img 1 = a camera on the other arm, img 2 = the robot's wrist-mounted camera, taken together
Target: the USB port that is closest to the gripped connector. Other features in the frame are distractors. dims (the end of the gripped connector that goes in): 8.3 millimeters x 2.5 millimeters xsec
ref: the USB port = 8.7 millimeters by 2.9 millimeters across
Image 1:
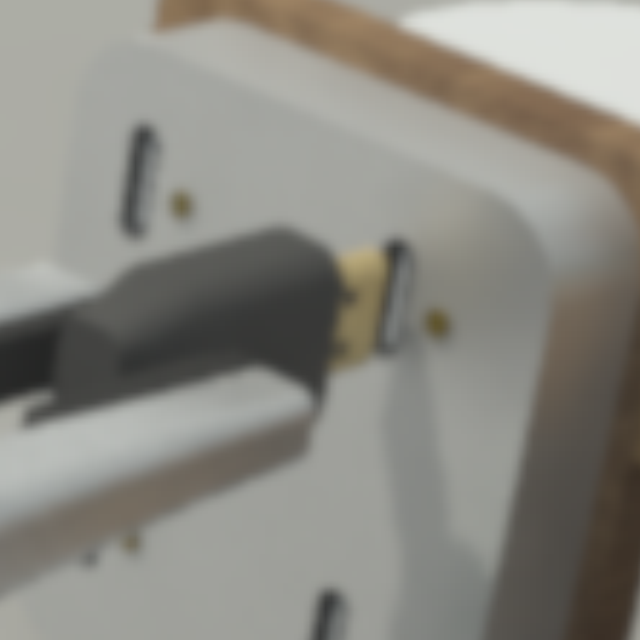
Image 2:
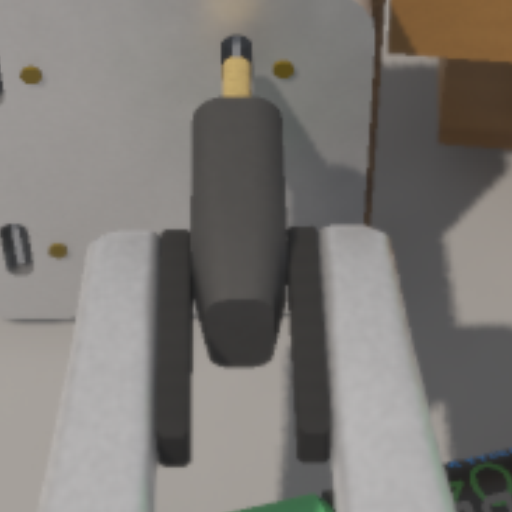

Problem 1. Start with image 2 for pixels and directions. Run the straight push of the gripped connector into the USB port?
Yes. It's lined up and straight, so guide it straight in.
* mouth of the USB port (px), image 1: (390, 300)
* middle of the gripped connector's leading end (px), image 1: (366, 306)
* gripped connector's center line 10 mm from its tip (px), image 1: (262, 337)
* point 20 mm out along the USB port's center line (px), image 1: (180, 361)
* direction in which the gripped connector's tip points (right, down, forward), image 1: [0.76, -0.28, 0.59]
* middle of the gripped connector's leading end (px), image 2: (237, 86)
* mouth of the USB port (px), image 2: (237, 68)
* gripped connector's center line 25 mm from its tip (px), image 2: (240, 321)
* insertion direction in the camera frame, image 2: [-0.02, -0.63, 0.77]
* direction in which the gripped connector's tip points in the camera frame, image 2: [-0.02, -0.64, 0.77]
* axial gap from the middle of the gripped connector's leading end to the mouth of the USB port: 2.3 mm
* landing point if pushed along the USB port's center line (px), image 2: (236, 68)
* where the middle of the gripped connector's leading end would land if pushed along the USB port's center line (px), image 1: (389, 300)
